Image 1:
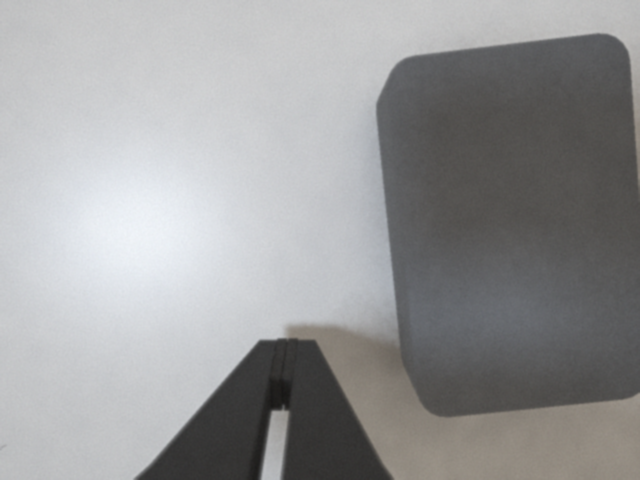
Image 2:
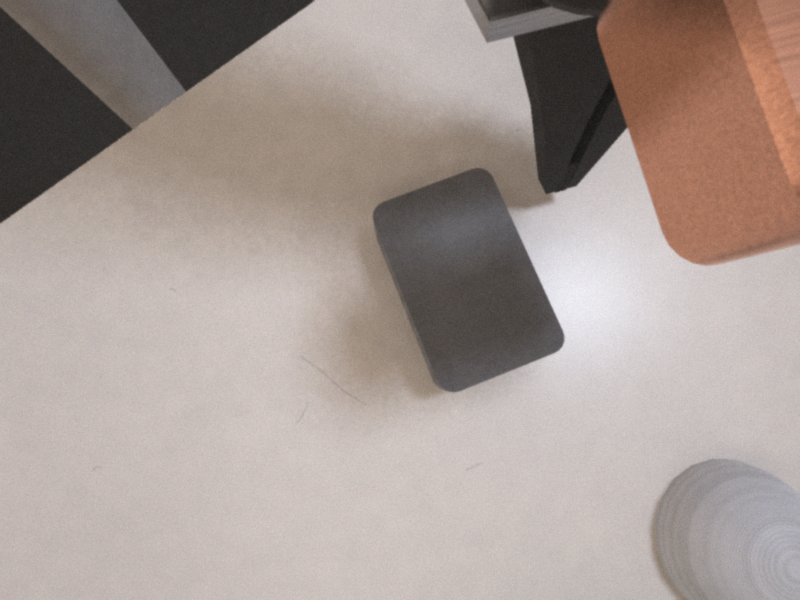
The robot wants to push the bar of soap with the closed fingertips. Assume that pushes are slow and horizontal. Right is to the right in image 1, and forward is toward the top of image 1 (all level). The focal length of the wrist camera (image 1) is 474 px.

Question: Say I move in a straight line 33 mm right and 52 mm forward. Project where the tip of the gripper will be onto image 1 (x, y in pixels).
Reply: (427, 138)

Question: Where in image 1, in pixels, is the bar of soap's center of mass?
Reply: (501, 228)

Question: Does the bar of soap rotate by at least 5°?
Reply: Yes

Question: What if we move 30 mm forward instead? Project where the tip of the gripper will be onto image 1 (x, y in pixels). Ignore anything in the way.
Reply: (286, 230)

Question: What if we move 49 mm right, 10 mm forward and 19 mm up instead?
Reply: (523, 332)
